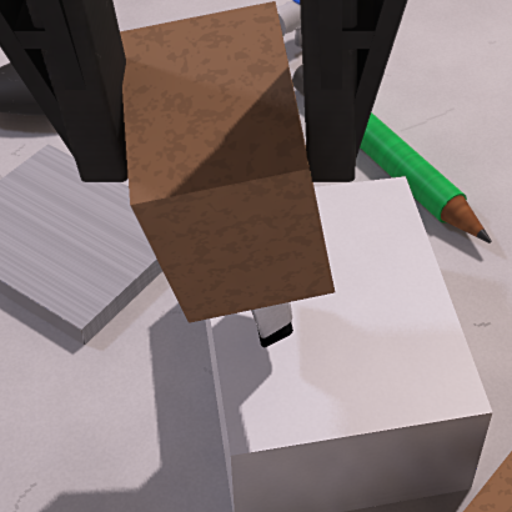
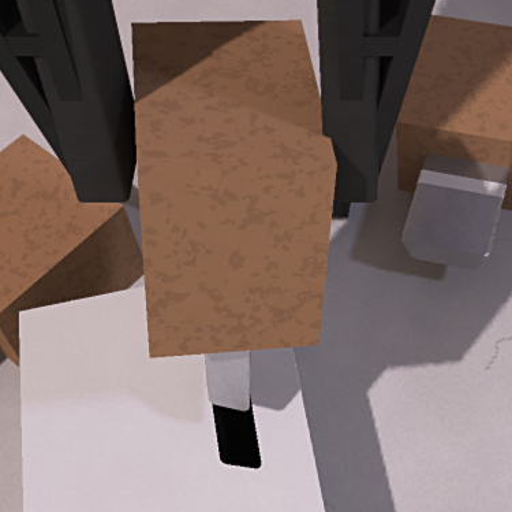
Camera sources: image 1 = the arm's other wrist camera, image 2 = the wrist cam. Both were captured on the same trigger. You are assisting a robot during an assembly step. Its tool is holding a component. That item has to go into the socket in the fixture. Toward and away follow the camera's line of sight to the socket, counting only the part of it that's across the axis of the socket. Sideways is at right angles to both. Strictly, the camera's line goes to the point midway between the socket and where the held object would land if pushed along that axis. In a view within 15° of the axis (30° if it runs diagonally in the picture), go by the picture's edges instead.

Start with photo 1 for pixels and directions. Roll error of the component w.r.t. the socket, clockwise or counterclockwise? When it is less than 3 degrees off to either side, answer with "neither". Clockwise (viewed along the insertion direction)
neither

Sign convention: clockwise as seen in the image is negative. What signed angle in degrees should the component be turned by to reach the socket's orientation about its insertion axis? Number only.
2

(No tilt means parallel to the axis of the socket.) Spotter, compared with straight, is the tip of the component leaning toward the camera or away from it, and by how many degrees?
Away from the camera, 10°

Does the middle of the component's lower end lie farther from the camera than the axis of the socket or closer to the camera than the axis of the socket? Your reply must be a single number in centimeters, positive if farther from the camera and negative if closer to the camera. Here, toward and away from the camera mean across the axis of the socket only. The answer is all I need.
-0.49

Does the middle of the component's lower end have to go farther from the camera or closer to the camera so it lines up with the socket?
farther

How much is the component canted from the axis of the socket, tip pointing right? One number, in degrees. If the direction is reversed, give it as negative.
9

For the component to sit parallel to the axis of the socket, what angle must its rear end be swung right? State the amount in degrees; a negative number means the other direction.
9
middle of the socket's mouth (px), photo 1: x=270, y=307
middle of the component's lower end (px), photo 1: x=271, y=293
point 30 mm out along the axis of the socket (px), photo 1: x=270, y=207
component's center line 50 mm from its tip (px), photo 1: x=221, y=139
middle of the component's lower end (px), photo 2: x=224, y=369
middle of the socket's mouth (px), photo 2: x=234, y=420
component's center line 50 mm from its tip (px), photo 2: x=226, y=148
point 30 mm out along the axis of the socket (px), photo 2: x=206, y=337
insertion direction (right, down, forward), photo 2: [0.04, 0.59, 0.81]
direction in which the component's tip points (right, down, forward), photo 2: [-0.10, 0.73, 0.68]
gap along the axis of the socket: 1.05 cm
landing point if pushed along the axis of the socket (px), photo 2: x=233, y=396
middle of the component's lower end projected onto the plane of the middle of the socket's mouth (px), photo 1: x=272, y=325
